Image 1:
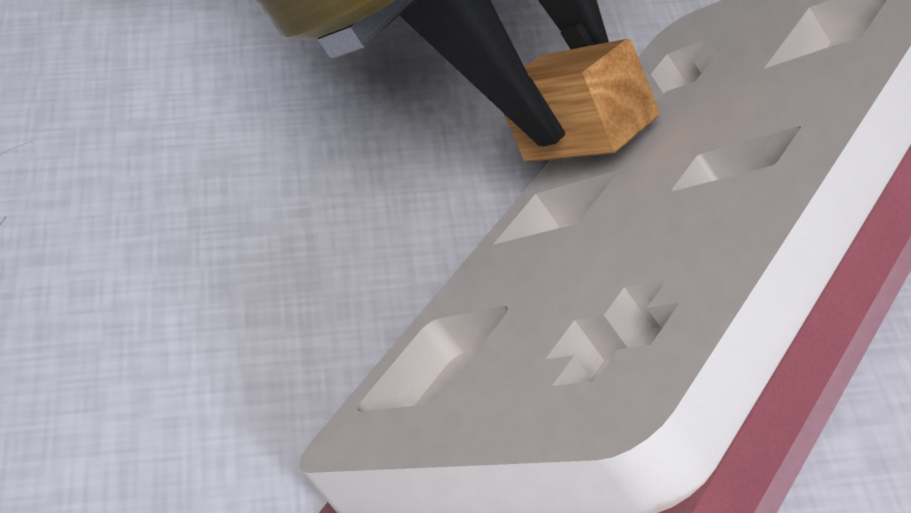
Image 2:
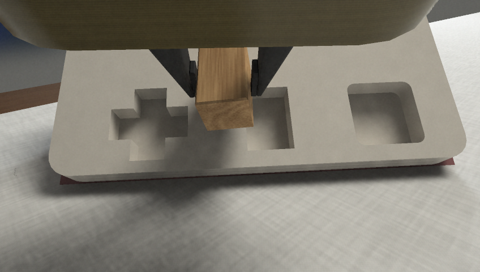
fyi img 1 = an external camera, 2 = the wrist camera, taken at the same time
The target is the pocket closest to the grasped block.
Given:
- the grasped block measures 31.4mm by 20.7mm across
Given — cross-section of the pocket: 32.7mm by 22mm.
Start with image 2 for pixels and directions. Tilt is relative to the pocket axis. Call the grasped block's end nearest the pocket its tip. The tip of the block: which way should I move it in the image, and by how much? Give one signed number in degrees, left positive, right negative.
9°
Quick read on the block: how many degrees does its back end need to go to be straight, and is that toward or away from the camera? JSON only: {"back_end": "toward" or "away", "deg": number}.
{"back_end": "toward", "deg": 7}
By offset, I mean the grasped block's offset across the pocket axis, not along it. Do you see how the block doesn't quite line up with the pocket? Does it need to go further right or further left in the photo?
It needs to go further right.
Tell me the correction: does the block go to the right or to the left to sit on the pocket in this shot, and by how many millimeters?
To the right, 19 millimeters
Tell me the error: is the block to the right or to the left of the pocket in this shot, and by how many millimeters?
To the left, 19 millimeters
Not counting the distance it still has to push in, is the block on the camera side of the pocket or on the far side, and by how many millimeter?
On the far side, 4 mm.
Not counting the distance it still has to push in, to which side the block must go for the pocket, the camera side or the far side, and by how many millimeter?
To the camera side, 4 mm.
